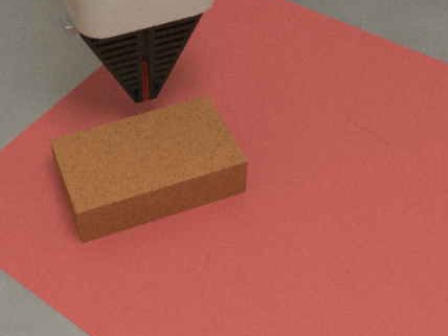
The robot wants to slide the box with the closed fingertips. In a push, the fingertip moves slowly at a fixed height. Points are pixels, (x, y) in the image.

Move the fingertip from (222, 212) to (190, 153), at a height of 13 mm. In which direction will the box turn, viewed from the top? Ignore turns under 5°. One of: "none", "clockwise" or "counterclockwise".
counterclockwise
